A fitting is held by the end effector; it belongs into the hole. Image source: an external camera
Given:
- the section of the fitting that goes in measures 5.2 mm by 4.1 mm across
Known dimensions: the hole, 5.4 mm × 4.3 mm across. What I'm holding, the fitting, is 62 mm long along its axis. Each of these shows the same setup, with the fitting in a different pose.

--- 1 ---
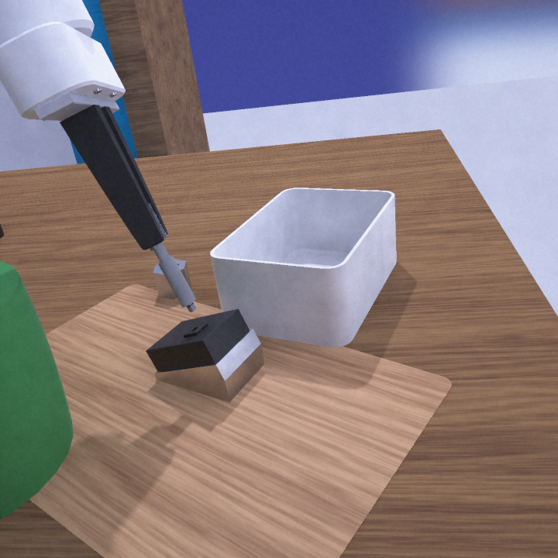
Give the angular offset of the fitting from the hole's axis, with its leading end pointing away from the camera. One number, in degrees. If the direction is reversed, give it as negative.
0.0
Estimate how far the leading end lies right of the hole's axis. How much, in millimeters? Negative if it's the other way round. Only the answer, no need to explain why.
5
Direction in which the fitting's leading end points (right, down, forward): [0.43, 0.87, 0.25]
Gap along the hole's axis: 11 mm

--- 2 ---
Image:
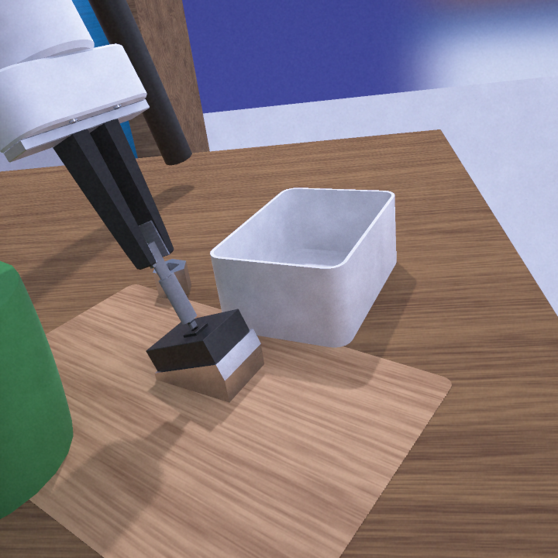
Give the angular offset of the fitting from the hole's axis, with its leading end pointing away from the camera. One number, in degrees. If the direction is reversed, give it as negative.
0.0
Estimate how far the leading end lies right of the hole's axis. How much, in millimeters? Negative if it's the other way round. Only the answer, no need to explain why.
0
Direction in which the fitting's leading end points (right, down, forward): [0.43, 0.87, 0.25]
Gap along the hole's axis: 1 mm

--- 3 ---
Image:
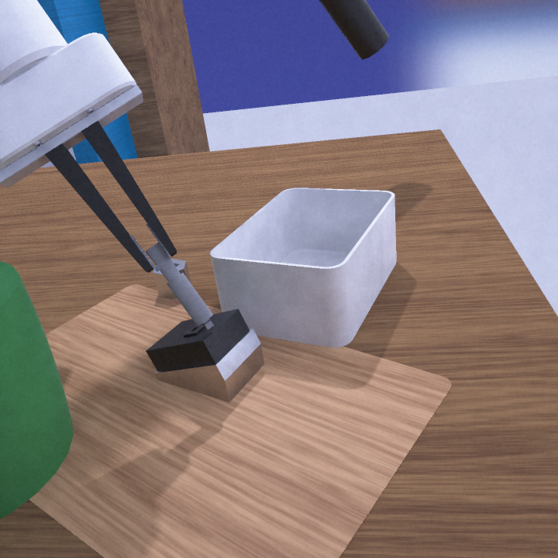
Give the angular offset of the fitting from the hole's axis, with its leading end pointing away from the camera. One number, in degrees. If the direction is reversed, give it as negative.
-5.9
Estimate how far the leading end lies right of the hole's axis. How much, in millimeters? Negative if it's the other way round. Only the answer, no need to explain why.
9
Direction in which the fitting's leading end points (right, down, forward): [0.56, 0.81, 0.17]
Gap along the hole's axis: 1 mm

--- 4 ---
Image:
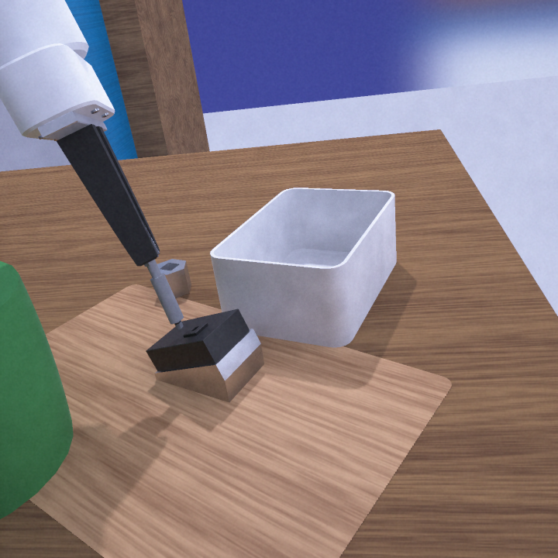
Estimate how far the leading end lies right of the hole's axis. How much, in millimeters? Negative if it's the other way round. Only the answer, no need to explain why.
-8
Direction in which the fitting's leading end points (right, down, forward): [0.36, 0.90, 0.24]
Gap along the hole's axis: 3 mm

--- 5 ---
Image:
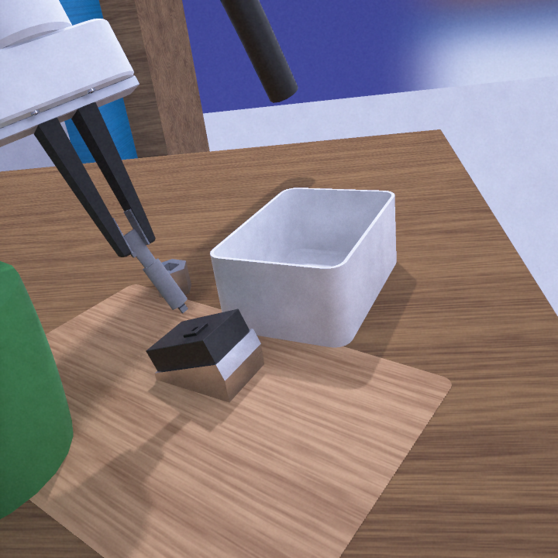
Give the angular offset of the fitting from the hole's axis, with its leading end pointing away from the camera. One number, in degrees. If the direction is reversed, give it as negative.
2.4
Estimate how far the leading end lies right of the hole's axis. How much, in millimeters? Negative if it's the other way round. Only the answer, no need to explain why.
0
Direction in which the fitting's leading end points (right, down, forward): [0.52, 0.80, 0.31]
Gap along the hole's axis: 14 mm

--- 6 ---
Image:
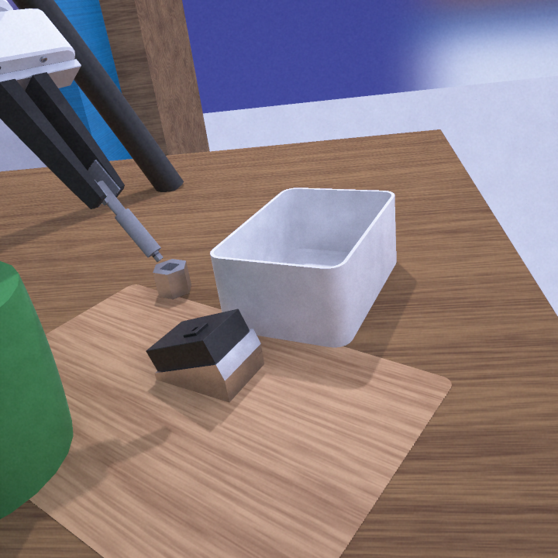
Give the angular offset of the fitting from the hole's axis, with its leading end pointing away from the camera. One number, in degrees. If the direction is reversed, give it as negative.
-12.7
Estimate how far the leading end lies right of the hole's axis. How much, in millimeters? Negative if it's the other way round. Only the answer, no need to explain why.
2
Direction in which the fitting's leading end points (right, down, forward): [0.63, 0.77, 0.07]
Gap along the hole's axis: 51 mm
